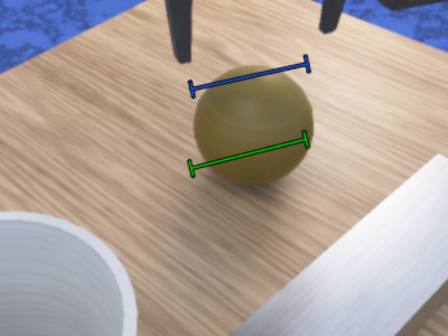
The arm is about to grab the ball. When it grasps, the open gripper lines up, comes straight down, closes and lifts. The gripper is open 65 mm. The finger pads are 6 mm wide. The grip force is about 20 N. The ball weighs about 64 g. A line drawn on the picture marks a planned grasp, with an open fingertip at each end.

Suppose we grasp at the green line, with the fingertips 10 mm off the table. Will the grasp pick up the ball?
Yes.
